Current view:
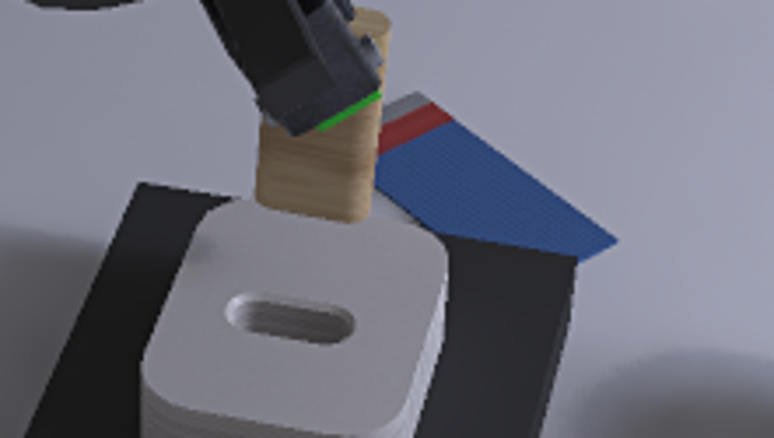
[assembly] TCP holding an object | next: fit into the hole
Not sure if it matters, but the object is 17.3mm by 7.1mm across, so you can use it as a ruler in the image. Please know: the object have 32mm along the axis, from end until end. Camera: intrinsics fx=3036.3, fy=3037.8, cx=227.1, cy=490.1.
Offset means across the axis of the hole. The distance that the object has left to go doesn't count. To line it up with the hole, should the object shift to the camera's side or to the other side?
the camera's side
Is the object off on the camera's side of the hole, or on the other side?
the other side
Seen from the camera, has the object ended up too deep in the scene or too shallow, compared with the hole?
Too deep
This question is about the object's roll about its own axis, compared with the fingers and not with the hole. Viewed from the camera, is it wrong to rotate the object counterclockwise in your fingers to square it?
No
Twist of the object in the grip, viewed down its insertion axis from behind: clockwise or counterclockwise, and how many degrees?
Clockwise 28°
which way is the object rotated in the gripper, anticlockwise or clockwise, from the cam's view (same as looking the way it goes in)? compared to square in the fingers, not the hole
clockwise
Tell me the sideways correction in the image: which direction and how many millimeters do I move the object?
Left, 2.4 mm
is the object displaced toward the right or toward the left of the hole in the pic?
toward the right
